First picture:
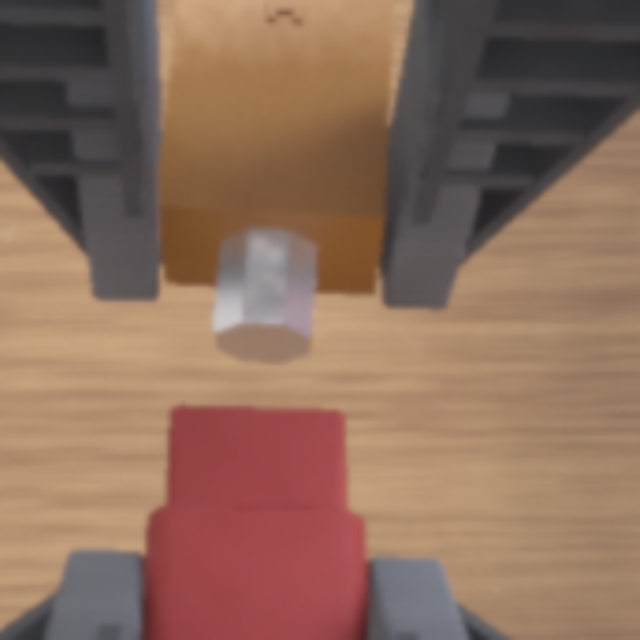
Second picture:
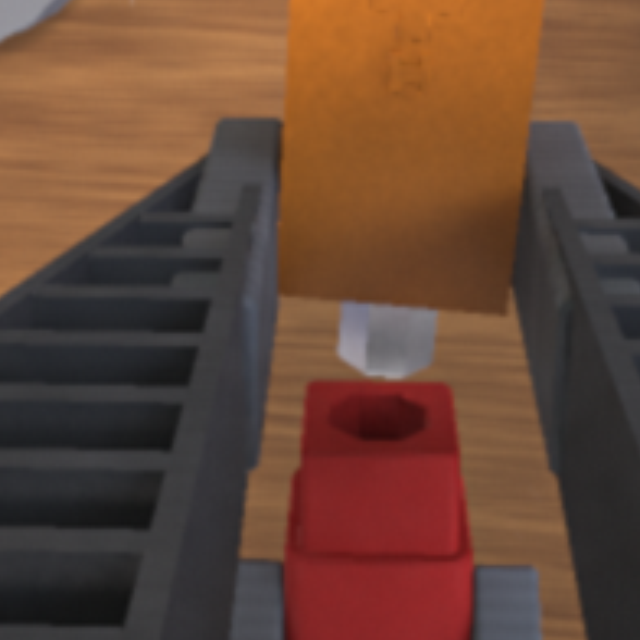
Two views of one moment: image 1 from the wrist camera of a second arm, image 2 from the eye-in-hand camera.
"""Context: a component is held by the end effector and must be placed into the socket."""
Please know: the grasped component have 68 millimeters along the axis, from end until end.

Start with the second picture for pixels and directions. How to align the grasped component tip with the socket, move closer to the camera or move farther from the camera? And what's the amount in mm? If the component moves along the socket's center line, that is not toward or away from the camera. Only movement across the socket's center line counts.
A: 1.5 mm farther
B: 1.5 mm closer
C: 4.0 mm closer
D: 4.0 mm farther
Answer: D

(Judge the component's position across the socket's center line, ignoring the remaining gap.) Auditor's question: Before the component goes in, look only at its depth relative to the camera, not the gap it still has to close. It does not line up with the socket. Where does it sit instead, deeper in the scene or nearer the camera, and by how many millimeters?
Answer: Nearer the camera, 4.0 mm

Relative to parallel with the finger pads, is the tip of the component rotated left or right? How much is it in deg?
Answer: left, 3°

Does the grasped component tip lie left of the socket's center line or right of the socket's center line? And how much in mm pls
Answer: right, 0.5 mm

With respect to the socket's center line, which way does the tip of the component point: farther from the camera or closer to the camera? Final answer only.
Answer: farther

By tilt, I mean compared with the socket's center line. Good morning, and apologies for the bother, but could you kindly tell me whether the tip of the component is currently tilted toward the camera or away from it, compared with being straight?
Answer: Away

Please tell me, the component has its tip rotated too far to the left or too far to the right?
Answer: Too far to the left.

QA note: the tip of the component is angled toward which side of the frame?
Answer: Left

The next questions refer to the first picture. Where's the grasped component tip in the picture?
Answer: (262, 343)

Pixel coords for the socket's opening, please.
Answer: (255, 448)

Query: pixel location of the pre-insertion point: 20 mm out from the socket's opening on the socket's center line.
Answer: (257, 273)

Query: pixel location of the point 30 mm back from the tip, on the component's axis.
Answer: (283, 76)

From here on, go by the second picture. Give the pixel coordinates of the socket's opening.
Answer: (379, 414)

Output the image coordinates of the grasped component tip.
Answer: (385, 350)

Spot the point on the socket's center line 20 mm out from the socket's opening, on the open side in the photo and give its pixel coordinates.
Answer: (382, 229)

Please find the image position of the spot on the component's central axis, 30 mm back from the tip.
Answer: (409, 66)

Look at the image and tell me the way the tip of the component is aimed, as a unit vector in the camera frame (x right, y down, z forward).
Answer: [-0.06, 0.94, 0.34]

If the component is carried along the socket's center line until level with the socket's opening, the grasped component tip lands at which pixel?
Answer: (384, 434)

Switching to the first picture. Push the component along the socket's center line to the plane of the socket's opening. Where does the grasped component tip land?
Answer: (261, 426)

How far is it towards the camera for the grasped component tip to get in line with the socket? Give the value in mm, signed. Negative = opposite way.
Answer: -4.0

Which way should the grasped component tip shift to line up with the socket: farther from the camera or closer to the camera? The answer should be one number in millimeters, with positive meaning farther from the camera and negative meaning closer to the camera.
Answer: 4.0

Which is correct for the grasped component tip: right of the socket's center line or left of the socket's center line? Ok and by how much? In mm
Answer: right, 0.6 mm
